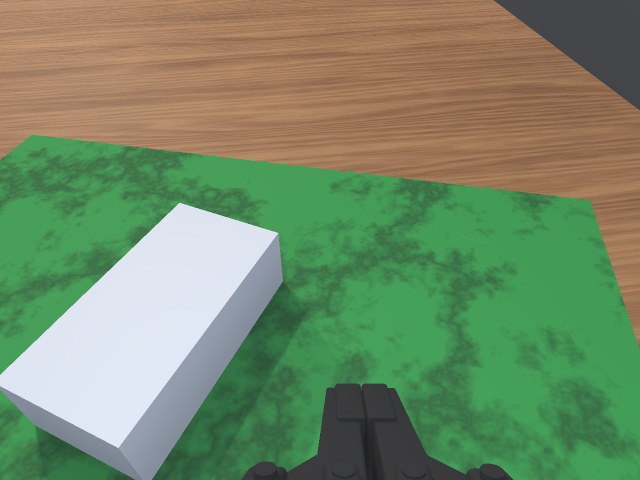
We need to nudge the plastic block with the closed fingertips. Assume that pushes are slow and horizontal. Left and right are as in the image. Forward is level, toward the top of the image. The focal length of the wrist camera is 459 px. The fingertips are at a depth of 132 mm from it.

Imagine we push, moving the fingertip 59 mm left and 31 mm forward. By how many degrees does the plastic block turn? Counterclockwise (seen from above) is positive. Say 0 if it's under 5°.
0

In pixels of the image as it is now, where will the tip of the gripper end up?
(180, 328)

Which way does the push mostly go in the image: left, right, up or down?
left

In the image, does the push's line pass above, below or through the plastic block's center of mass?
Through it

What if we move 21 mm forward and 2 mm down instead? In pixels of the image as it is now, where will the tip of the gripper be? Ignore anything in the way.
(356, 355)

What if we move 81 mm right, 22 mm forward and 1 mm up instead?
(610, 348)
